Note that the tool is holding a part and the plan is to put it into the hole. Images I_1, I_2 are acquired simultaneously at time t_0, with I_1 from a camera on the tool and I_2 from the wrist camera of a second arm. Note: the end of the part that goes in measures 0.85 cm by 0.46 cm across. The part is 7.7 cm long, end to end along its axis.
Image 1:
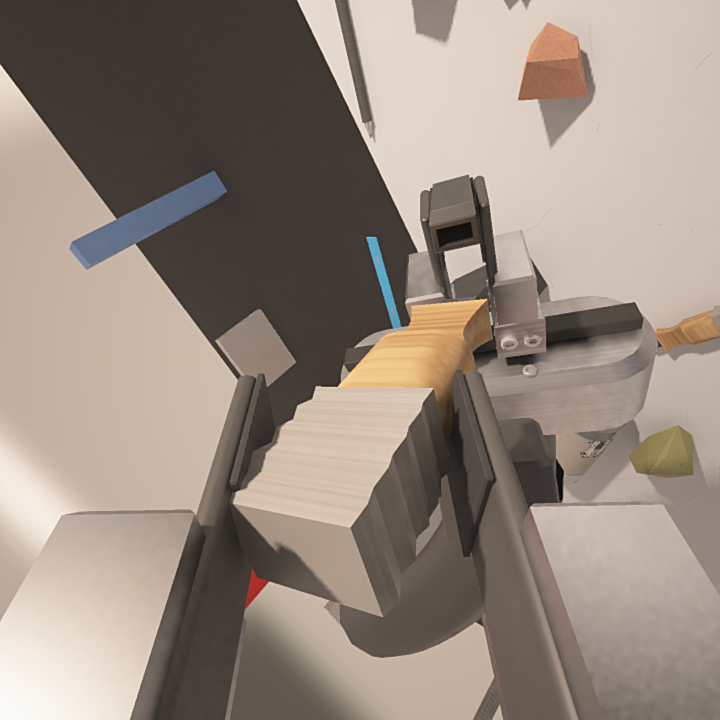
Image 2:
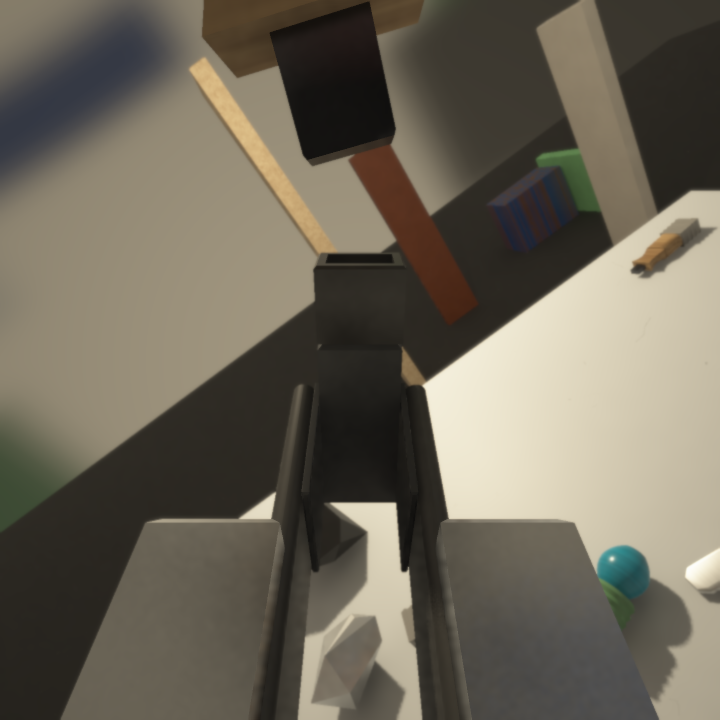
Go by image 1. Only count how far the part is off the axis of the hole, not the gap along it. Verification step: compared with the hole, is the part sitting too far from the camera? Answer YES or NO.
YES
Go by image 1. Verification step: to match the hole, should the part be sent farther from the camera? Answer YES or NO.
NO
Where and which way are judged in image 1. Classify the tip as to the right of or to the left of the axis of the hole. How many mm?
right, 0.8 mm
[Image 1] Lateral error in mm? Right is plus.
0.8 mm
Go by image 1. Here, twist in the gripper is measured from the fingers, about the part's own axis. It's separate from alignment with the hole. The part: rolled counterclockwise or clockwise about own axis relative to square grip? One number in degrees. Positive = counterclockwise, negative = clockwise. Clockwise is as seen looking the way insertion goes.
+16
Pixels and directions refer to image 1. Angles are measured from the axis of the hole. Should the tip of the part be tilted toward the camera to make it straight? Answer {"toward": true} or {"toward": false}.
{"toward": true}
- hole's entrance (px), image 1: [454, 235]
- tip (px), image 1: [461, 306]
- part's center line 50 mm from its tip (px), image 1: [385, 421]
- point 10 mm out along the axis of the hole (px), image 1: [455, 250]
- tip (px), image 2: [350, 151]
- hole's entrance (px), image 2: [360, 258]
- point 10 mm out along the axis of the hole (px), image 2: [360, 178]
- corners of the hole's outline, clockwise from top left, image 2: [327, 254], [392, 254], [394, 263], [325, 263]
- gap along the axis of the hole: 13.2 mm
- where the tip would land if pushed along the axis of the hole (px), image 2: [352, 289]
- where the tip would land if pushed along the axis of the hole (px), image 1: [460, 282]
